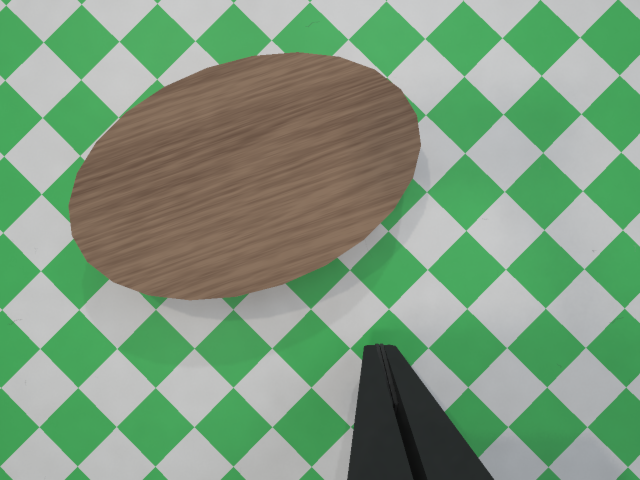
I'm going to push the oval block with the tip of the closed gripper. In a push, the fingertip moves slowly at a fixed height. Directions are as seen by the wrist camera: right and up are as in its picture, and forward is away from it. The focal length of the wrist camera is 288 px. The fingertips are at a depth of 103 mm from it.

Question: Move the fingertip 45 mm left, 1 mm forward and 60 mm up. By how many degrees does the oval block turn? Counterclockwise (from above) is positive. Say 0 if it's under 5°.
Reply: 0

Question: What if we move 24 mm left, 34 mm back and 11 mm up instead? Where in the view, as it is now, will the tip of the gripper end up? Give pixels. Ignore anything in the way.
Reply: (307, 361)

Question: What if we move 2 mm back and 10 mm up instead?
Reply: (379, 325)

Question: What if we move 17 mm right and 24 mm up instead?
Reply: (426, 284)
